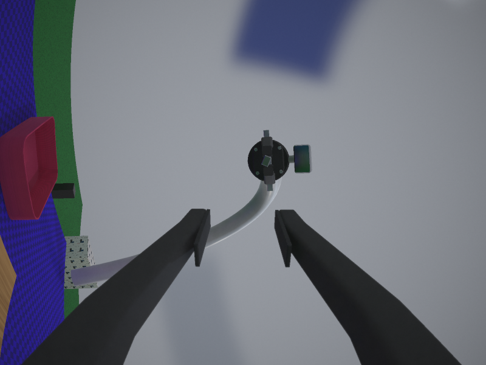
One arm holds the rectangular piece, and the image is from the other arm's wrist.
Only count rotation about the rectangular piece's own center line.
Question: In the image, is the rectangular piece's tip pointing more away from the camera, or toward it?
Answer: Toward
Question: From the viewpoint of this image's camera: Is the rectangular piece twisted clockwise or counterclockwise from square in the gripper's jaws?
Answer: Clockwise
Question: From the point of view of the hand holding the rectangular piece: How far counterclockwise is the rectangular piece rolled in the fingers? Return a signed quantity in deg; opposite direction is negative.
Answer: 27
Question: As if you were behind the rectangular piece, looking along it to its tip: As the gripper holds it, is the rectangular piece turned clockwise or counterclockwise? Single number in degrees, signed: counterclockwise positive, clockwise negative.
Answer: 27
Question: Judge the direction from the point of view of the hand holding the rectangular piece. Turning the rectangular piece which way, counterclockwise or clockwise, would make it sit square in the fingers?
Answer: Clockwise
